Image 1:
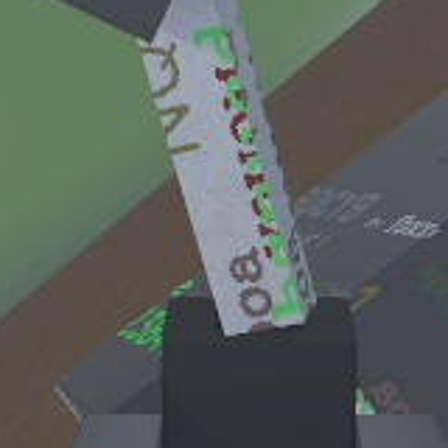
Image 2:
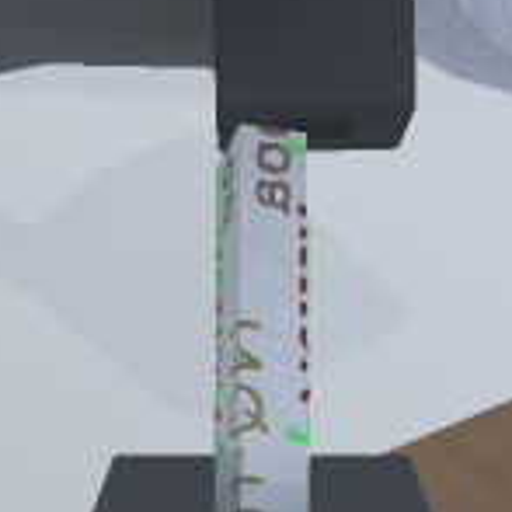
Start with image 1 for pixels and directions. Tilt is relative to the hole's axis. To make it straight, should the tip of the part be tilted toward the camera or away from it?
The tip should be tilted 2° toward the camera.

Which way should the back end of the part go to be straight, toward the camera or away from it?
Away from the camera, by 2°.

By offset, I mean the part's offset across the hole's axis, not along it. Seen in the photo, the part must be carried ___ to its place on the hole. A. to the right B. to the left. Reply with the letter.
B

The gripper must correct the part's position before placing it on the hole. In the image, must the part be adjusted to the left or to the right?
To the left

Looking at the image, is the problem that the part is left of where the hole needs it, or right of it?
It's right of it.

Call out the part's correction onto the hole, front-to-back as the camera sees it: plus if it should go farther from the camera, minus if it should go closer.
+4.4 mm

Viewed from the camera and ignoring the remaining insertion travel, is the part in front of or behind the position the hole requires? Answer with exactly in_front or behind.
in_front

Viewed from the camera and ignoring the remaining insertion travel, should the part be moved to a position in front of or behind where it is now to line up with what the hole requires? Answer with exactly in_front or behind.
behind

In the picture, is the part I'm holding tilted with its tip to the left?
No

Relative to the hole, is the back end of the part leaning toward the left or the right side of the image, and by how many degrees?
Toward the left side, 15 degrees
